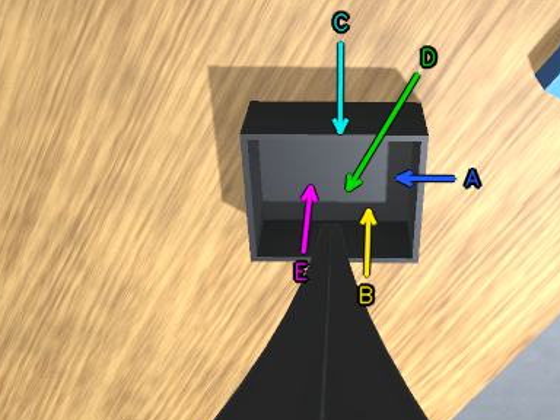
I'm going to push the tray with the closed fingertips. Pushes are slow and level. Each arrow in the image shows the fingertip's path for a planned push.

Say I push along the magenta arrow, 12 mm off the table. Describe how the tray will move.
It slides, and turns clockwise by about 10° (seen from above).
